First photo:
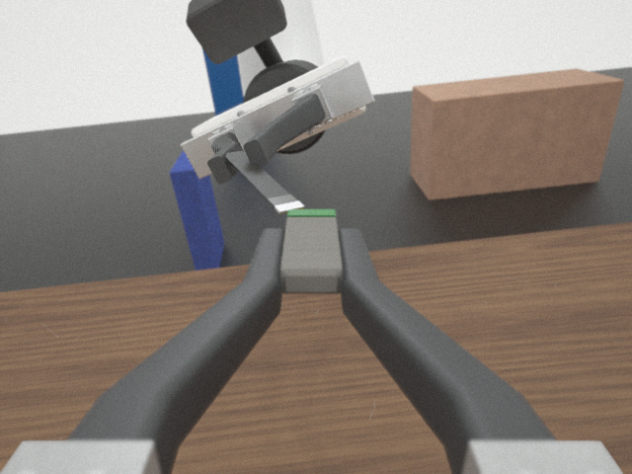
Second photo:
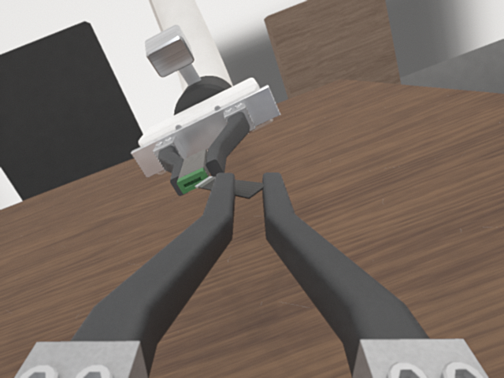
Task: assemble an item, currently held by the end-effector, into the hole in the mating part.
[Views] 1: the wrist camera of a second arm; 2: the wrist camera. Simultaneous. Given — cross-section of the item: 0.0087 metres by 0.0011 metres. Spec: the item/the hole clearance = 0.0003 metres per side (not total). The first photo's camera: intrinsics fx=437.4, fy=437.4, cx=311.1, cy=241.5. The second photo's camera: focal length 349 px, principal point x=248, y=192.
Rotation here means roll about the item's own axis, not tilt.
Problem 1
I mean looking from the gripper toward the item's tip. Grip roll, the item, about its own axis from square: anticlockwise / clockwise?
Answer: Anticlockwise

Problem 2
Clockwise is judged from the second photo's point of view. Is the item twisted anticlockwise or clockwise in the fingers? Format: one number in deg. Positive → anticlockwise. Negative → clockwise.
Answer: 31

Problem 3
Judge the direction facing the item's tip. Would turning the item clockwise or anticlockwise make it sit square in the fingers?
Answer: Anticlockwise
